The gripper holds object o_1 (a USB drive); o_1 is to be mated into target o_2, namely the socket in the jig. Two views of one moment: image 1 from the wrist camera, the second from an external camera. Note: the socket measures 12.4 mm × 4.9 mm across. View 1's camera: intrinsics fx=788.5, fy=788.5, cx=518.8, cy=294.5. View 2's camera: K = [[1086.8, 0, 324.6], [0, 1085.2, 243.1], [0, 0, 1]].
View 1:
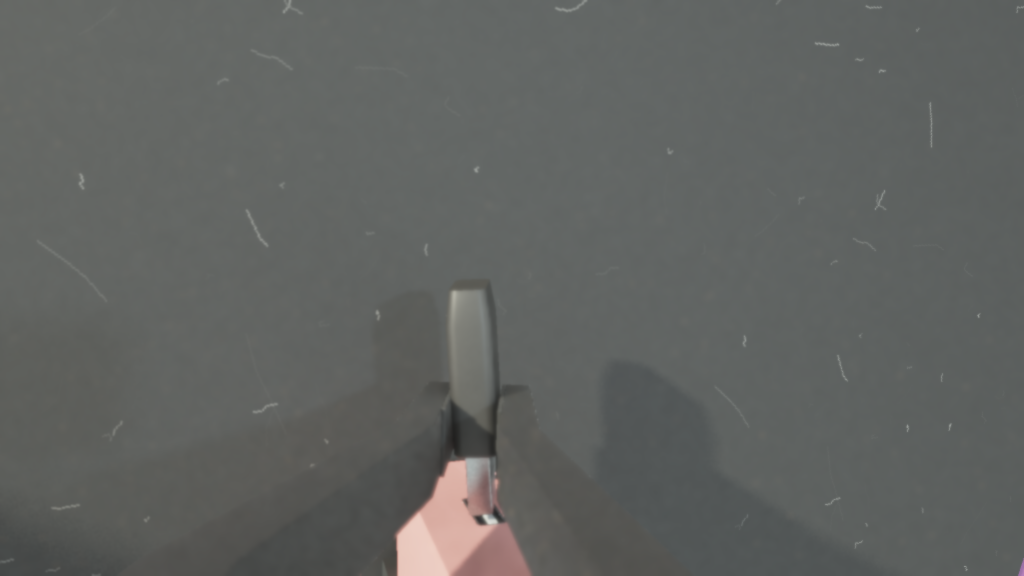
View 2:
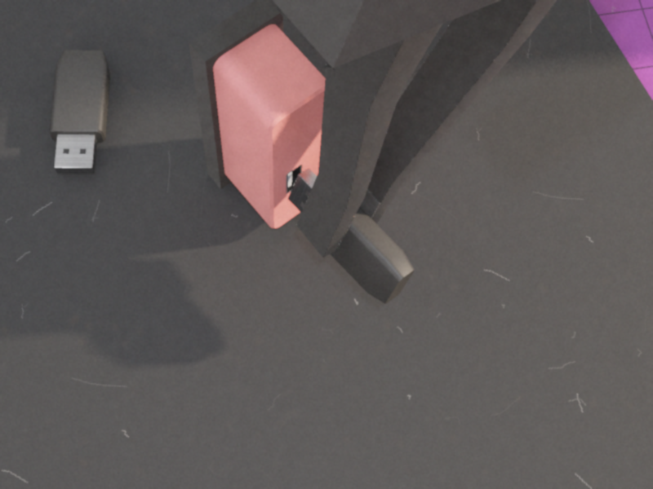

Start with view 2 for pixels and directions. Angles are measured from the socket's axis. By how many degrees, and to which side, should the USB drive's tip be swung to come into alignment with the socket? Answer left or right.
3 degrees, right
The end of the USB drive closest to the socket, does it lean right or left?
It leans left.
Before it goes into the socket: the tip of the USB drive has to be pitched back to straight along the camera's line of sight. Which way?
Away from the lens
